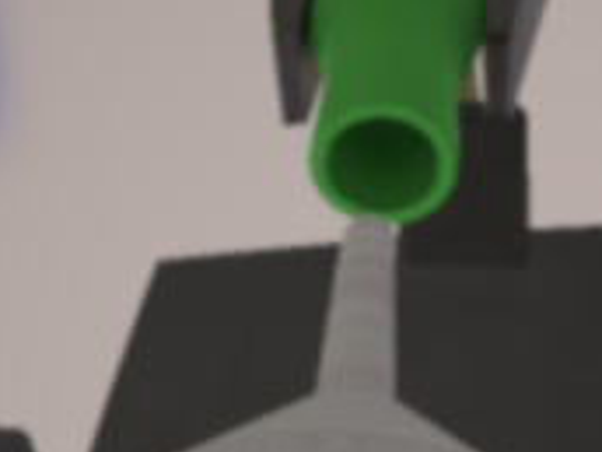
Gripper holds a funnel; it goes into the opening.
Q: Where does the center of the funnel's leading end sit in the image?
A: (369, 237)
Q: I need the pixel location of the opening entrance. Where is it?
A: (382, 166)
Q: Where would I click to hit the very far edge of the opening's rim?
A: (377, 212)
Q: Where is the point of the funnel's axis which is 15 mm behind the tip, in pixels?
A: (360, 330)
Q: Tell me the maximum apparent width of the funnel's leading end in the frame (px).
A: 51
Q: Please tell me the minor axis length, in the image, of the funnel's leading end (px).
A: 42
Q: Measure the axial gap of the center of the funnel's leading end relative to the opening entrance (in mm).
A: 17
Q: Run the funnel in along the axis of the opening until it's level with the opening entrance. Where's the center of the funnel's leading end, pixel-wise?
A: (378, 147)
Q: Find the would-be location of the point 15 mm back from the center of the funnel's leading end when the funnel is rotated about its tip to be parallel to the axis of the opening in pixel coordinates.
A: (359, 337)
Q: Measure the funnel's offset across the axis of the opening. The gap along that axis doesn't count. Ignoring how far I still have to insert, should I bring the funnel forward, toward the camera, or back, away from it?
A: I should bring it back.
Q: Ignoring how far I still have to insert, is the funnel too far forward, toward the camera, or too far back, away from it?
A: It's too far forward.
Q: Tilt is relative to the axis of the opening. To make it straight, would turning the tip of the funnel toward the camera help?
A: Yes
